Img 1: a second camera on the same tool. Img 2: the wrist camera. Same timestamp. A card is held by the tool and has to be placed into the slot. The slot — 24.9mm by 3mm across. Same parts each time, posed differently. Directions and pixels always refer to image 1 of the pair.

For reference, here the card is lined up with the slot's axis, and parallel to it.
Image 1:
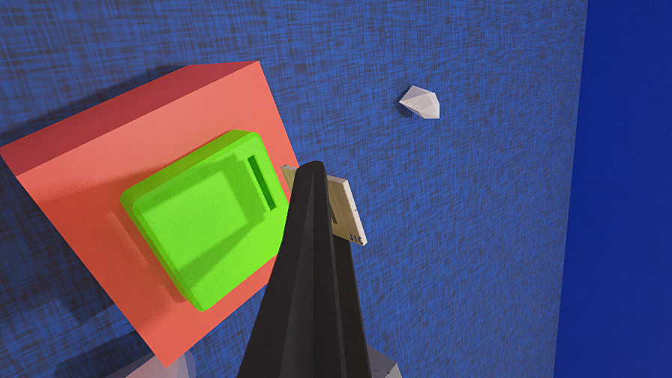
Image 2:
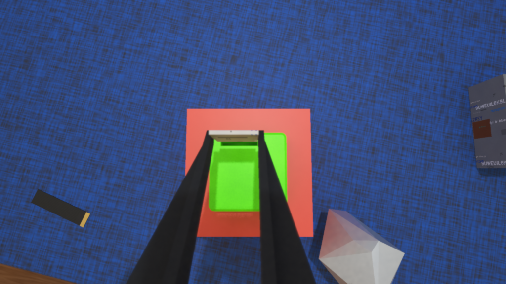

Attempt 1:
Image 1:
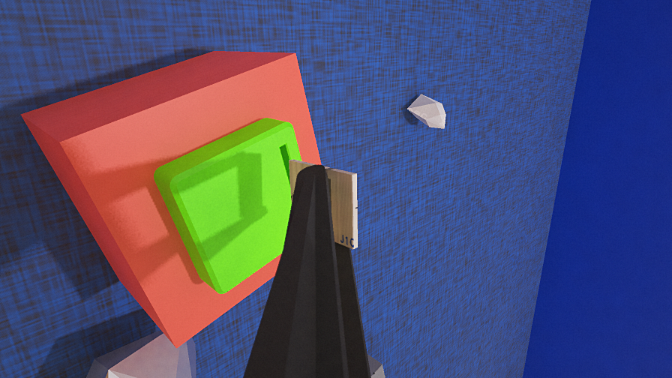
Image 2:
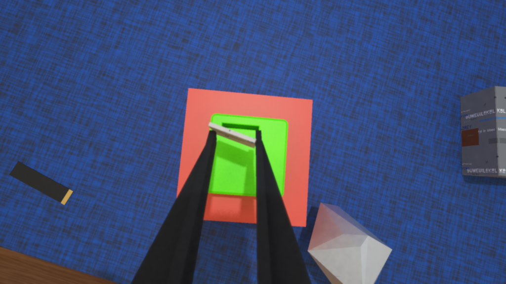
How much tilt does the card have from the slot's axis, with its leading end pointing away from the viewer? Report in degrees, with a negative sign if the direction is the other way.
3

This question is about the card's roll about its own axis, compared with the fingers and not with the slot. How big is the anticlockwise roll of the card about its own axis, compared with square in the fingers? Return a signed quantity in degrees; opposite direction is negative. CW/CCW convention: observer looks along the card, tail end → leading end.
-21

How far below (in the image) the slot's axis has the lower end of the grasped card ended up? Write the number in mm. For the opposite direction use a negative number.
6

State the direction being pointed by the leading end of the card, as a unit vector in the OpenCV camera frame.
[-0.67, -0.19, 0.72]

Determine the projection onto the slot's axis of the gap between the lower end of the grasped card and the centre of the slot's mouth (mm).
16
